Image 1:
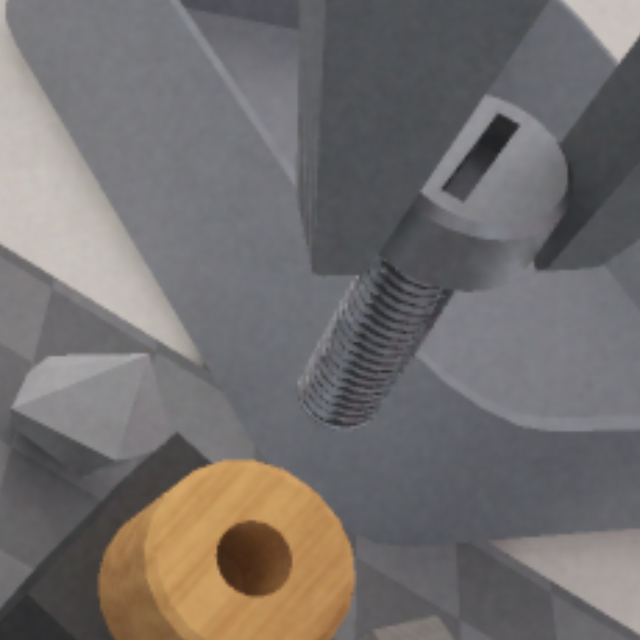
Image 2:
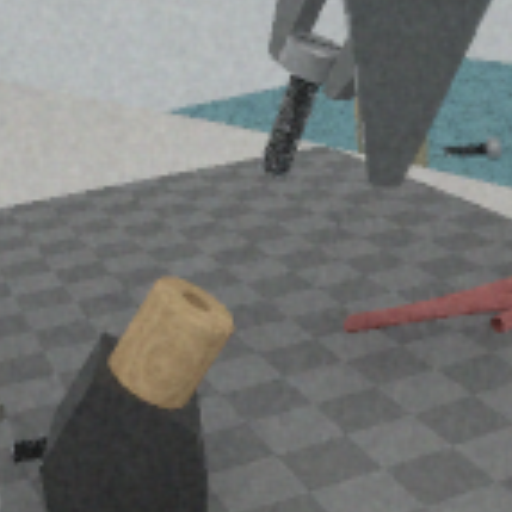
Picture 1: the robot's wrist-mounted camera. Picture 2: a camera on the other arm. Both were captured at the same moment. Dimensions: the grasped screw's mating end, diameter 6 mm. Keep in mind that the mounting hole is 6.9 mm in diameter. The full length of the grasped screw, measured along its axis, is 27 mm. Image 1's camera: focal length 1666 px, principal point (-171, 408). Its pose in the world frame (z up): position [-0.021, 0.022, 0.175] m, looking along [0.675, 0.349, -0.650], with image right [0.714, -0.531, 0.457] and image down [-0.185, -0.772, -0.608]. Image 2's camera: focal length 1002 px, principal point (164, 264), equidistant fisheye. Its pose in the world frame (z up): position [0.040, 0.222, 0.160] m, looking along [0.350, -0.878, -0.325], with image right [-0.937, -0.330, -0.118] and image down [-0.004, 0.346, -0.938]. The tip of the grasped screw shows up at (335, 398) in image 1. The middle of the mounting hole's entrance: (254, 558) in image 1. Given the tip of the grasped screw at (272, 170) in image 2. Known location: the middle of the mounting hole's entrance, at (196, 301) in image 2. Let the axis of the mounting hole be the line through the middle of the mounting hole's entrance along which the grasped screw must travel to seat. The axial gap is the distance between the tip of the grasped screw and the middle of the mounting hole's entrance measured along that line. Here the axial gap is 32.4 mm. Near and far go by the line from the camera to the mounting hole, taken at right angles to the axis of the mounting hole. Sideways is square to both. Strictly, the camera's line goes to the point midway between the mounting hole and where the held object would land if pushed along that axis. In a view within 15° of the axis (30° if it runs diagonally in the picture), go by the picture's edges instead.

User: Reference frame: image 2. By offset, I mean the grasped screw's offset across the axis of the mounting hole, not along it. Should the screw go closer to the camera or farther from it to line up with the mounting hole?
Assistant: Farther

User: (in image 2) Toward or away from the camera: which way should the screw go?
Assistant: Away from the camera

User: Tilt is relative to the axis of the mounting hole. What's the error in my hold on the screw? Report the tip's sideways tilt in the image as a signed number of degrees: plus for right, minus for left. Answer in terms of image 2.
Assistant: 10.8°

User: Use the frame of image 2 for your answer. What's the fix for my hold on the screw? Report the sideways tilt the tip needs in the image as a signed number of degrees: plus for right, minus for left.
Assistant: -10.8°

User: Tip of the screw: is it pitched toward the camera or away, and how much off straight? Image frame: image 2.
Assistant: Away, 14.5°

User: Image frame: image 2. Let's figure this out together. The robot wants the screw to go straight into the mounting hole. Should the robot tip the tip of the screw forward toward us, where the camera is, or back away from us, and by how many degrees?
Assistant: Forward toward us, 14.5 degrees.
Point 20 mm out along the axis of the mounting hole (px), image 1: (331, 519)
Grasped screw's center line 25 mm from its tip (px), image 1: (471, 173)
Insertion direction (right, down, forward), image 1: [-0.06, 0.24, 0.97]
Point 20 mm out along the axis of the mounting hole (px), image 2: (247, 219)
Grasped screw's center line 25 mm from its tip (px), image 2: (316, 50)
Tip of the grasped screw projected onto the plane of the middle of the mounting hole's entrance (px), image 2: (186, 309)
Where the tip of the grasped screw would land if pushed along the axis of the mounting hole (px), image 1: (210, 486)

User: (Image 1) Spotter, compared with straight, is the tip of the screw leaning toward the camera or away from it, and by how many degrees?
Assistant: Toward the camera, 9.9°

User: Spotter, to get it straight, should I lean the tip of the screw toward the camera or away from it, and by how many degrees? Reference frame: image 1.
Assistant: Away from the camera, 9.9°

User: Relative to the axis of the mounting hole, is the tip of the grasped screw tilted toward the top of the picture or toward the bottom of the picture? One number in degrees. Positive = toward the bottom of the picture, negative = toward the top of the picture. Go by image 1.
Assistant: +15.1
